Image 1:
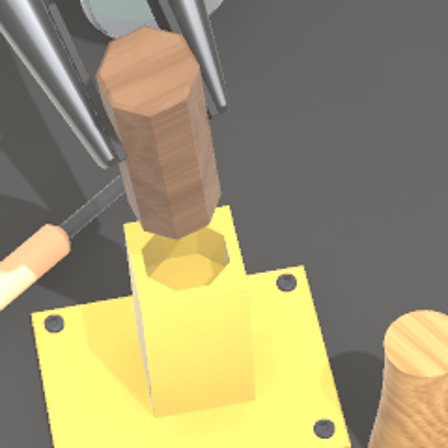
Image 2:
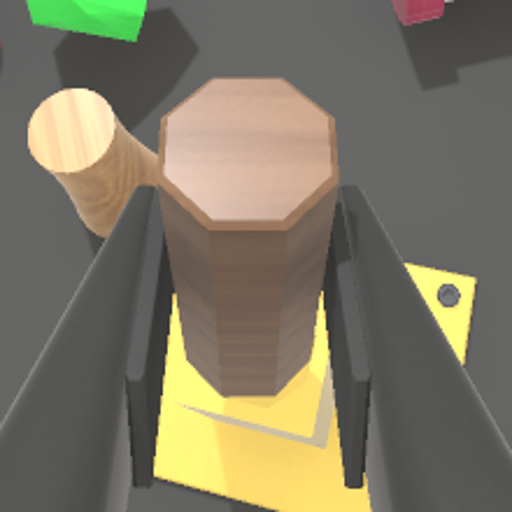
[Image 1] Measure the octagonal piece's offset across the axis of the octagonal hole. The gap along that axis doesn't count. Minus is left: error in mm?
-1.2 mm
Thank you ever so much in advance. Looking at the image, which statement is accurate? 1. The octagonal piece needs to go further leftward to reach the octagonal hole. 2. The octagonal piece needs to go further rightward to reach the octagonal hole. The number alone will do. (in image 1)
2
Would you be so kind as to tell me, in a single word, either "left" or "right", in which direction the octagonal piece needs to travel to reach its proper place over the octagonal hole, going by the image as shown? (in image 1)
right
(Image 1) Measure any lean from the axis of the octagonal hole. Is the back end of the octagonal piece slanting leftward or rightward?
It slants leftward.
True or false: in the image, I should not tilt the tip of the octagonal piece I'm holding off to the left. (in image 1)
False
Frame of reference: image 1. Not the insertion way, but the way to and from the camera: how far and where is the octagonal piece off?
0.9 mm too far from the camera
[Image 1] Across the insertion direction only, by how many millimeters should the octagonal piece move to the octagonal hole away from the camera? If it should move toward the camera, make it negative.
-0.9 mm
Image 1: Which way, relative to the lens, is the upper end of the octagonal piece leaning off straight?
Toward the lens
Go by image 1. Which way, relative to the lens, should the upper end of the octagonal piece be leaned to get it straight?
Away from the lens
